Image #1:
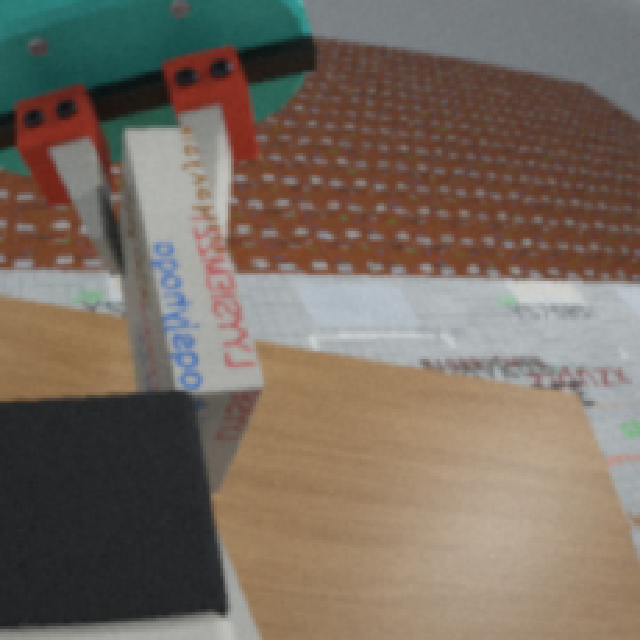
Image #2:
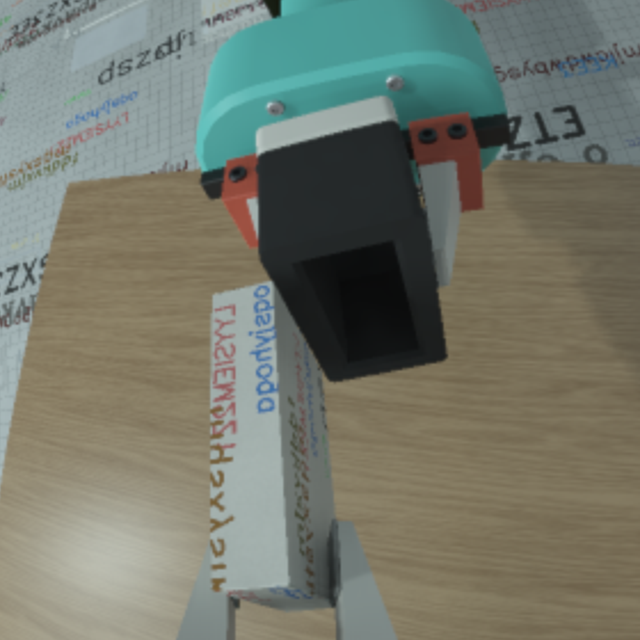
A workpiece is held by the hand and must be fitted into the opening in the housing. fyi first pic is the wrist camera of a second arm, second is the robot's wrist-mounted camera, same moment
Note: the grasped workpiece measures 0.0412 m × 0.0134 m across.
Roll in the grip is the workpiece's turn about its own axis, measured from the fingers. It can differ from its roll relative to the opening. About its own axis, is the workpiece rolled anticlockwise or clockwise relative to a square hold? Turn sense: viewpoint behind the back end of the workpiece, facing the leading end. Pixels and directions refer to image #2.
Anticlockwise

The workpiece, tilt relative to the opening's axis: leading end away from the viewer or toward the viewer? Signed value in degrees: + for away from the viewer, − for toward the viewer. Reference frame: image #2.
1

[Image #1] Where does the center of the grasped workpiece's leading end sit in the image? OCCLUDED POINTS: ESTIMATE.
[202, 452]

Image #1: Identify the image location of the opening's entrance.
[71, 489]

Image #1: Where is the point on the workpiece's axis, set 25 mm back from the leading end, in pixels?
[178, 333]

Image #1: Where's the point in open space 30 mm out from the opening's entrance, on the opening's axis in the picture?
[60, 346]

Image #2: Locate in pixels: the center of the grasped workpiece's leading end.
[272, 336]

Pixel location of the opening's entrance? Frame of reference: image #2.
[368, 315]

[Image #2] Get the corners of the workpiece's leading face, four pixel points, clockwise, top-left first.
[212, 293], [272, 279], [321, 370], [273, 380]

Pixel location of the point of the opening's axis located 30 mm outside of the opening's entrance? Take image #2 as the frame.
[384, 432]

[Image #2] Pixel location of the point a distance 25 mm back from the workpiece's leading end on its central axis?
[277, 433]

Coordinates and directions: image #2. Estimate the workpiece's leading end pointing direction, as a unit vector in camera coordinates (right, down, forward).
[-0.06, -0.83, 0.56]

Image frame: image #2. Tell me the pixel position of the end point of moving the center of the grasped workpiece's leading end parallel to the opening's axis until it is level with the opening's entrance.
[272, 325]

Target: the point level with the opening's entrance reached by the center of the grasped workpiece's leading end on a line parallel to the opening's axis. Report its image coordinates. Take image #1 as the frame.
[204, 468]

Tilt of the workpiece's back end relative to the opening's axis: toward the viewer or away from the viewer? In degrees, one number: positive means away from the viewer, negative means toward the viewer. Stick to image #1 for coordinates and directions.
-1
